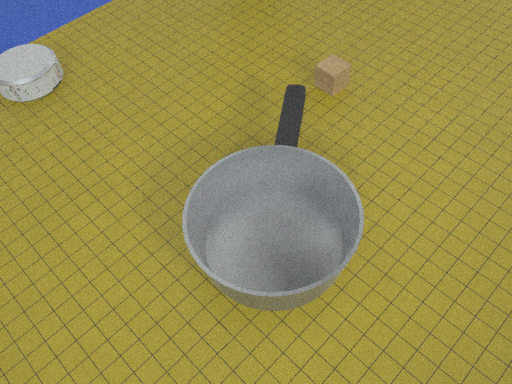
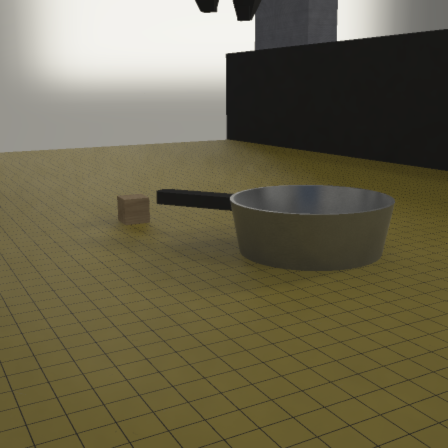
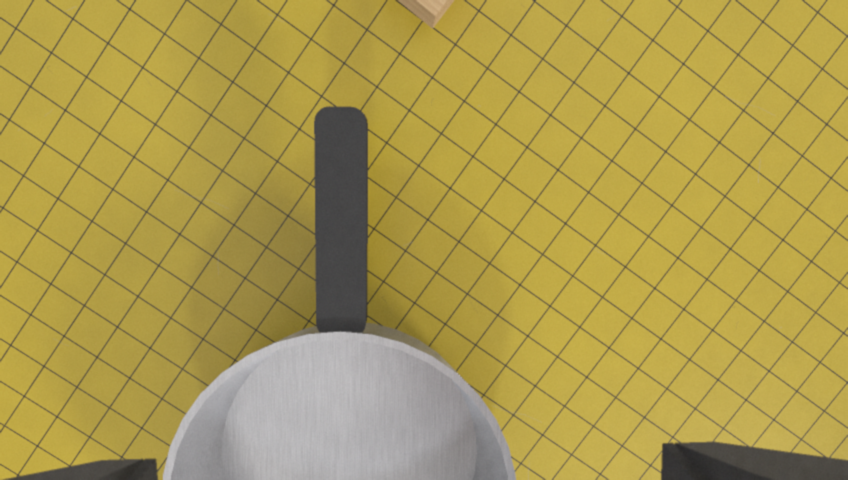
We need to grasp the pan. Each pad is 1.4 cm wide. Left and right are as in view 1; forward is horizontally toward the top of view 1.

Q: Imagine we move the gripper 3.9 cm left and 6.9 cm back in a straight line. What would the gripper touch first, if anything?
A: Nothing
